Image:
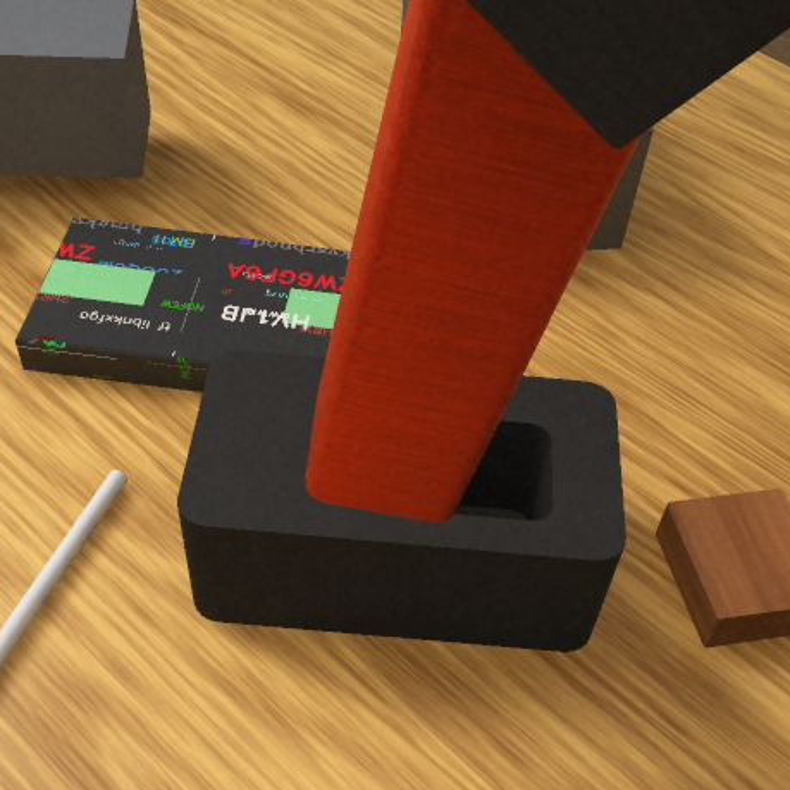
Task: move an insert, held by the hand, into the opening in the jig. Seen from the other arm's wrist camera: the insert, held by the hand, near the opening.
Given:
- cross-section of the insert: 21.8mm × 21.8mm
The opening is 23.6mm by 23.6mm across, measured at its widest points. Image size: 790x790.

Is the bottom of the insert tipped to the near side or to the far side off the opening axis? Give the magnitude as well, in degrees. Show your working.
If it were straight, the insert would be seen about 44° from end-on
It's seen about 37° from end-on
Its back end leans 44 - 37 = 7° to the near side, so its bottom points to the far side
Answer: far side, 7 deg

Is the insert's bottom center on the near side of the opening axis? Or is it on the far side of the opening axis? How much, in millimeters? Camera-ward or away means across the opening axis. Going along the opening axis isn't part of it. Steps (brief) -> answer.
Bottom at (385, 449), opening at (486, 466)
Gap along the axis ≈ 27.6 mm
Pushed straight in, it lands at (377, 565)
Its miss has a component of 112.3 px to the near side
Scale that way ≈ 4.44 px/mm
Offset = 112.3 / 4.44 = 25.3 mm
Answer: near side, 25.3 mm

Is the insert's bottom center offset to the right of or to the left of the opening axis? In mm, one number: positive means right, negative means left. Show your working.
Bottom at (385, 449), opening at (486, 466)
Gap along the axis ≈ 27.6 mm
Pushed straight in, it lands at (377, 565)
Its miss has a component of 94.8 px left
Scale that way ≈ 5.8 px/mm
Offset = 94.8 / 5.8 = 16.3 mm
Answer: -16.3

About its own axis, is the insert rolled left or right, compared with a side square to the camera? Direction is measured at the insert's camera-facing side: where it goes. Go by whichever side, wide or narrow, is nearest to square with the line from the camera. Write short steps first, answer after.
Across its bottom, its midline runs from (311, 434) to (458, 463)
Square to the camera, that would run from (314, 423) to (456, 474)
So it's rolled about 11° right
Answer: right

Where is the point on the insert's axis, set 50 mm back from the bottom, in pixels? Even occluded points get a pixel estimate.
(482, 173)

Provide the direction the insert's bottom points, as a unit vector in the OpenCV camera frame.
[-0.21, 0.43, 0.88]

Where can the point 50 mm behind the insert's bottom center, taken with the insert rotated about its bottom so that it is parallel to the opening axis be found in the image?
(409, 119)

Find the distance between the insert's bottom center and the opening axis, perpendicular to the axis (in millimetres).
30.1 mm
